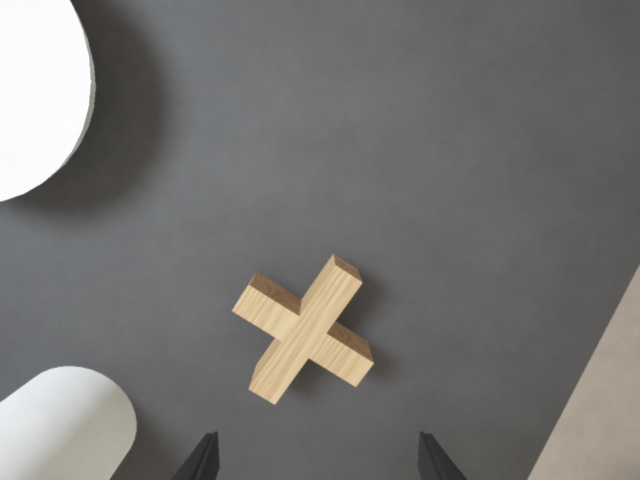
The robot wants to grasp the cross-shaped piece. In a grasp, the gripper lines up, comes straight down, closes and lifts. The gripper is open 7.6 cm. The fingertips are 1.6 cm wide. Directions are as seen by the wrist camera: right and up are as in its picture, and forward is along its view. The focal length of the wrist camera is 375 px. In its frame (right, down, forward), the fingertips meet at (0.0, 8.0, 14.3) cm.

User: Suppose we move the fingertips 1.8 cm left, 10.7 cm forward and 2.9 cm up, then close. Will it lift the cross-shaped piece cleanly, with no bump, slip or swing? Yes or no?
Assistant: Yes

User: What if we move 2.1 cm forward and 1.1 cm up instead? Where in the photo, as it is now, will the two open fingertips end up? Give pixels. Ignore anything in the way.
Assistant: (232, 398) and (405, 398)

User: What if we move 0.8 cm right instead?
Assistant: (240, 449) and (439, 449)

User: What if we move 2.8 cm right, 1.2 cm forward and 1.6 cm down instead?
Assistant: (293, 472) and (477, 472)

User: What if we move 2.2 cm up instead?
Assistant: (219, 391) and (418, 391)

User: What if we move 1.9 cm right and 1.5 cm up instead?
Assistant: (268, 409) and (467, 409)

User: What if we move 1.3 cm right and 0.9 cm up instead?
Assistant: (252, 426) and (451, 426)

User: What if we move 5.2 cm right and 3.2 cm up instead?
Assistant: (355, 364) and (554, 364)
